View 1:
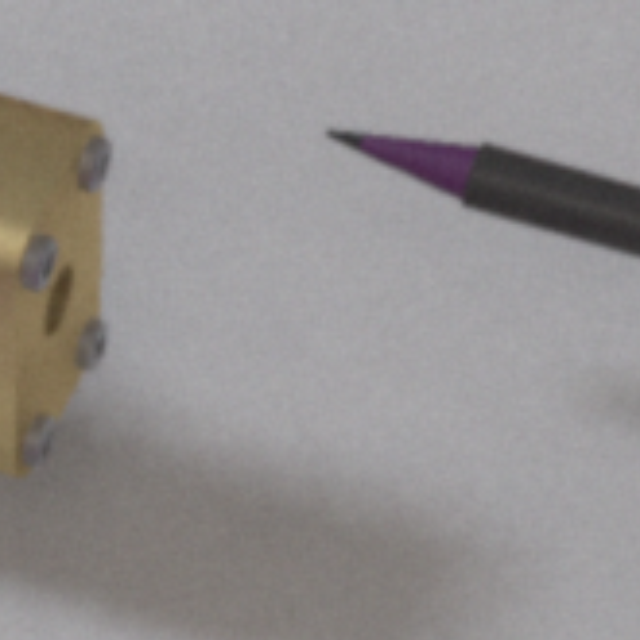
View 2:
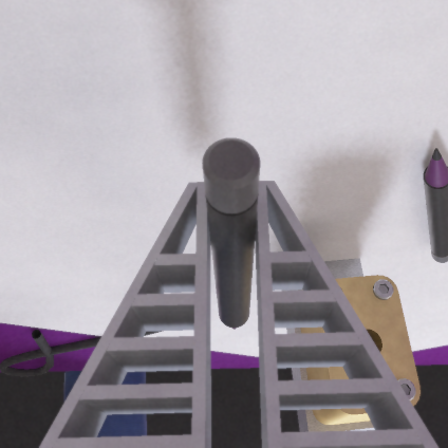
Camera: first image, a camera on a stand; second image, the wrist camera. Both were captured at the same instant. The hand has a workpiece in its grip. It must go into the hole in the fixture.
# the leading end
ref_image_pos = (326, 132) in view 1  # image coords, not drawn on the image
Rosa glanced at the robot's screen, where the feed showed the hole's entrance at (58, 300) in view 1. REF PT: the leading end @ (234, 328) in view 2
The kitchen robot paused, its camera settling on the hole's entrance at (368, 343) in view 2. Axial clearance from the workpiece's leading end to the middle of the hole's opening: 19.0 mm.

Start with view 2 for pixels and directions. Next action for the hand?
Move the workpiece 44.6 mm right and 1.2 mm down in the image. Then slide it straight in.
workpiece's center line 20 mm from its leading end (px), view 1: (475, 175)
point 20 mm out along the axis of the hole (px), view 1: (211, 344)
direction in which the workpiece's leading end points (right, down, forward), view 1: [-0.92, -0.32, 0.24]
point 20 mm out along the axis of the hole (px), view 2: (381, 331)
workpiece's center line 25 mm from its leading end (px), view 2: (234, 307)
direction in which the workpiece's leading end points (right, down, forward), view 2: [0.00, 0.51, 0.86]
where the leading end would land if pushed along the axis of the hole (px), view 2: (234, 339)
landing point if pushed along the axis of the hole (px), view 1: (187, 94)
